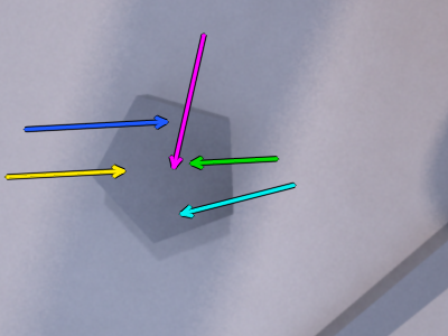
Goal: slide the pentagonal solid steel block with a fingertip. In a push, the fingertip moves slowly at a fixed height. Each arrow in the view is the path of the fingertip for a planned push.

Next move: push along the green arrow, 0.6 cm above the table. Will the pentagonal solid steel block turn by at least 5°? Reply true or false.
false

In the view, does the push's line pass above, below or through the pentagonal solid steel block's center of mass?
Through it

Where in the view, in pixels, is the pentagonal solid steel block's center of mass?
(172, 167)

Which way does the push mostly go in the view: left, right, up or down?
left

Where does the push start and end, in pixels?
From (276, 158) to (192, 163)
